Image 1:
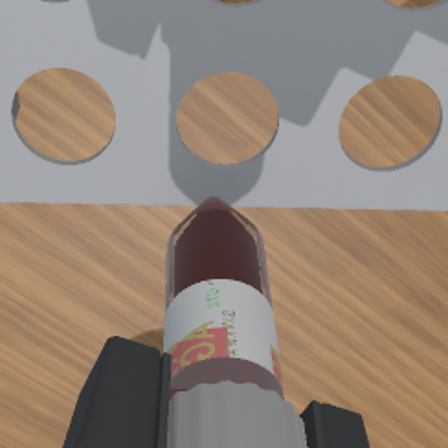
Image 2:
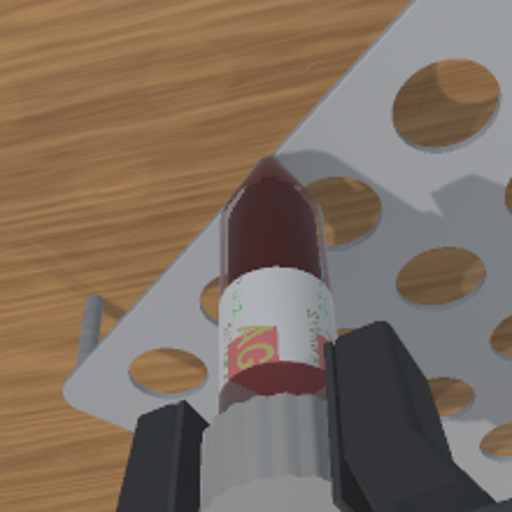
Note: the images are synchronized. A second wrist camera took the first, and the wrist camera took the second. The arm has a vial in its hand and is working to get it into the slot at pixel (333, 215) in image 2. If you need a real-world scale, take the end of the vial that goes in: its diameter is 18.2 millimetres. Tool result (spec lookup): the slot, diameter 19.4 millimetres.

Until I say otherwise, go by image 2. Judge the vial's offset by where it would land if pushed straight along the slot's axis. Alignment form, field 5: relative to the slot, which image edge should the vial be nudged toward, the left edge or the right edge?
Right edge
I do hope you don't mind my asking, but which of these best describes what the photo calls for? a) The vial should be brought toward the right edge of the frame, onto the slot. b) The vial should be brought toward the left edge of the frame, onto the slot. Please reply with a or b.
a
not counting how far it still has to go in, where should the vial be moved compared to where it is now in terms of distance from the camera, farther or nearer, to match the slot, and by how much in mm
farther, 14 mm
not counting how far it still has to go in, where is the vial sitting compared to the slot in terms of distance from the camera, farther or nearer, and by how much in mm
nearer, 14 mm
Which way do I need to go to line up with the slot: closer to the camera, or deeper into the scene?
Deeper into the scene.
